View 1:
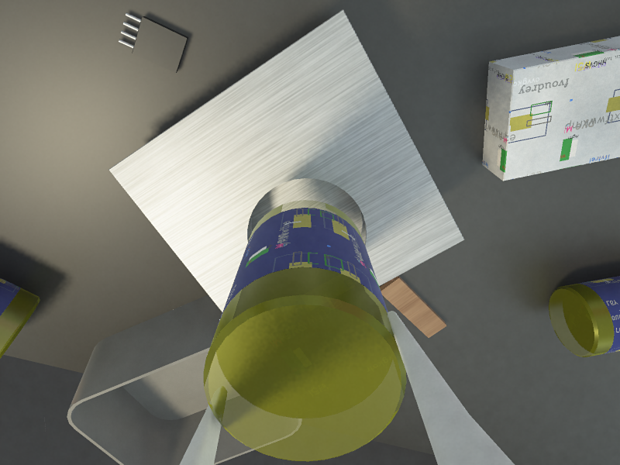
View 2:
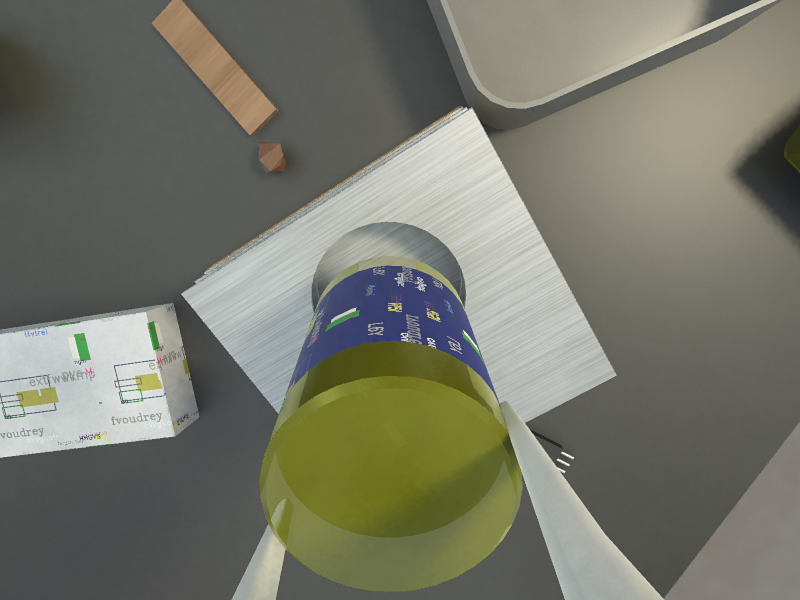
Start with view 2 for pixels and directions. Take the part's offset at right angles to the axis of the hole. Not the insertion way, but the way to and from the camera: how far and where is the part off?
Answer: 1 mm too far from the camera

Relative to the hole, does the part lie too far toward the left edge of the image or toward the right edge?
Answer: It lies too far toward the right edge.

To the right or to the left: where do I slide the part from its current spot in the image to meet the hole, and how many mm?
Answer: To the left, 1 mm

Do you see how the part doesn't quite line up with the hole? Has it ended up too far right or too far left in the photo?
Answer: It's ended up too far right.
